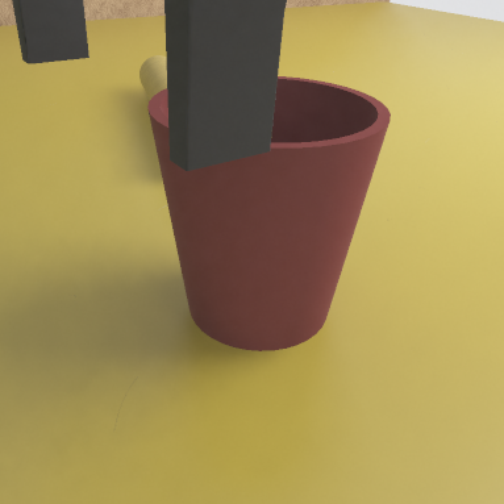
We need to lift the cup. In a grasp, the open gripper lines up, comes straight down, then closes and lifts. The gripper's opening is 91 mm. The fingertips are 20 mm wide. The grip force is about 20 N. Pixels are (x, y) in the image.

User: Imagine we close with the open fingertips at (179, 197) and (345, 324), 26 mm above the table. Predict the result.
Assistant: It's held firmly, and lifts cleanly.
